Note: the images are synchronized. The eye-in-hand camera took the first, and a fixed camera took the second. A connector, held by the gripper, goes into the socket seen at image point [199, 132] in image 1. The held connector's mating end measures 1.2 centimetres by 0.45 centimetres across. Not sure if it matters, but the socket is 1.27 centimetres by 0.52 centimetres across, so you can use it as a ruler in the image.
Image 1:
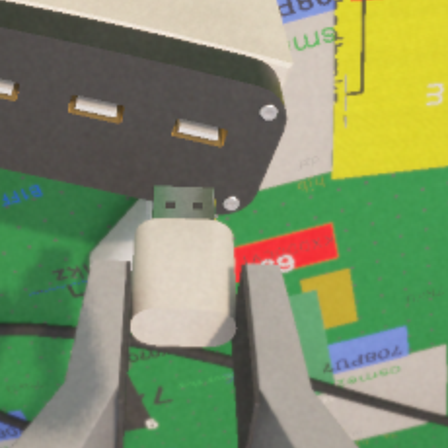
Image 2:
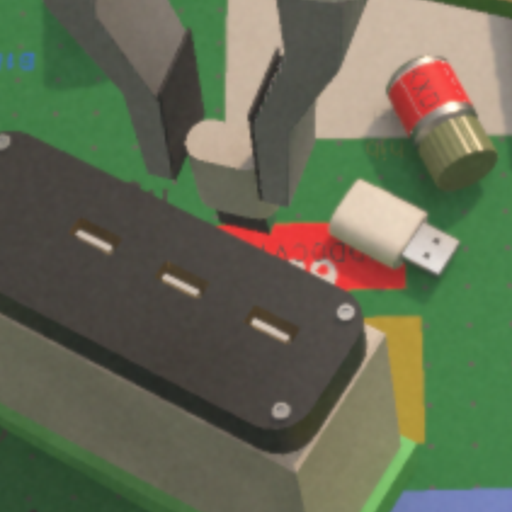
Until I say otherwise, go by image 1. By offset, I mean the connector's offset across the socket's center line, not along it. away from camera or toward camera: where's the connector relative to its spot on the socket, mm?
toward camera, 7.8 mm

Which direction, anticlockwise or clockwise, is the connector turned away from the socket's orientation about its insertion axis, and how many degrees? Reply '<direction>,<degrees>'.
anticlockwise,13

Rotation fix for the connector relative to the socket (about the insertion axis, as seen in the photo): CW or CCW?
CW

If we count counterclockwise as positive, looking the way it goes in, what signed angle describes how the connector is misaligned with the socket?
13°

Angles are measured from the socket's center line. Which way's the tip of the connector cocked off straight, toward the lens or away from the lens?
Toward

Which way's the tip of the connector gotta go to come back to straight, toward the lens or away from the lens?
Away

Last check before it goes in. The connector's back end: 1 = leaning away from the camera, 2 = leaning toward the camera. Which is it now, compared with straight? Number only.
1

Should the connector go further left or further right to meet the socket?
right

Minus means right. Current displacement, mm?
3.9 mm
